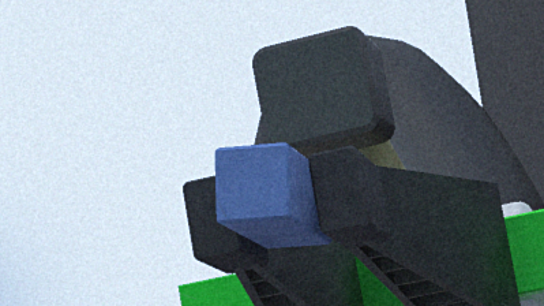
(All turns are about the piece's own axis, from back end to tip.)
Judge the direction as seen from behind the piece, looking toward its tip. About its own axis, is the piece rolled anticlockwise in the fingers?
yes
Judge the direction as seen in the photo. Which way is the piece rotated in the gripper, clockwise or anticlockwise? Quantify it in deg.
clockwise, 8°
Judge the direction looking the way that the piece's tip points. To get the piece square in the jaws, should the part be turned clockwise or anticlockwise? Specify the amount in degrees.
clockwise, 8°
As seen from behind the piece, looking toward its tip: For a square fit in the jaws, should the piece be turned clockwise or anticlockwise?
clockwise
